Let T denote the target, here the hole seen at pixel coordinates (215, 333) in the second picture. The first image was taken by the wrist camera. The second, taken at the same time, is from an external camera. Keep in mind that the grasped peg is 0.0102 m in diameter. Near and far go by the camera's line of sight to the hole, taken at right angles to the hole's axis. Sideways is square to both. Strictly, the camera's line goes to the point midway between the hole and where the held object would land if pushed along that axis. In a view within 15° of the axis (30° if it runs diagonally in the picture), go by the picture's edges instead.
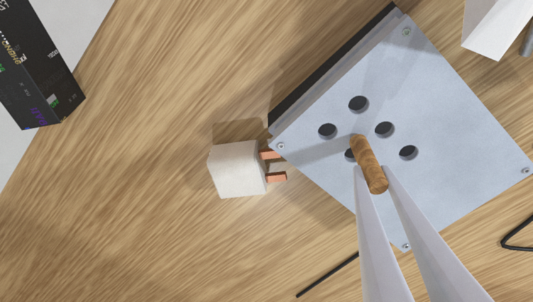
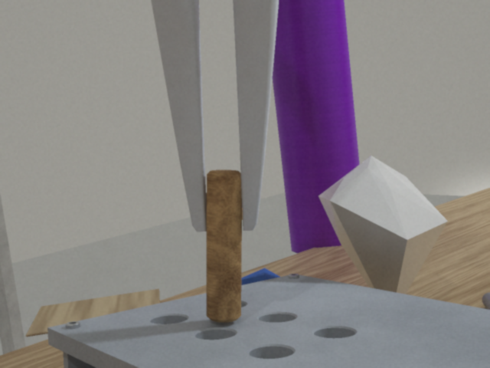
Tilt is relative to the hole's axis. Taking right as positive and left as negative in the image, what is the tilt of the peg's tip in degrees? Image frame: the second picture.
-3°

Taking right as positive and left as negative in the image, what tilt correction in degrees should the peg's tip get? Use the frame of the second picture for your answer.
3°

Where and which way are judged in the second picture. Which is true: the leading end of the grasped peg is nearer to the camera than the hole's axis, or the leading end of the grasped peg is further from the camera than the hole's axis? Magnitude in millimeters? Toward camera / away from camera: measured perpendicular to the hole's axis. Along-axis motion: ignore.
10.7 mm further
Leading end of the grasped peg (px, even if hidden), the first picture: (357, 140)
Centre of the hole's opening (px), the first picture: (353, 155)
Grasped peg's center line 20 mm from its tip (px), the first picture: (366, 160)
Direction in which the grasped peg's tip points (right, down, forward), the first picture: [-0.05, -0.56, 0.83]
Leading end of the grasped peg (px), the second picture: (223, 318)
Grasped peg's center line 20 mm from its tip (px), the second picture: (224, 250)
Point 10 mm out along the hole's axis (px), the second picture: (213, 297)
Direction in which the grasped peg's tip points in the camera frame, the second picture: [-0.01, 0.99, 0.11]
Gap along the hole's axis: 1.3 mm
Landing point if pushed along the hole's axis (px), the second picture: (223, 322)
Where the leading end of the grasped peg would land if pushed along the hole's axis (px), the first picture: (357, 139)

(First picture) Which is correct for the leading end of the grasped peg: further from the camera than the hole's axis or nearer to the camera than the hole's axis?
Nearer

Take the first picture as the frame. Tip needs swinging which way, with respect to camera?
Away from the camera.
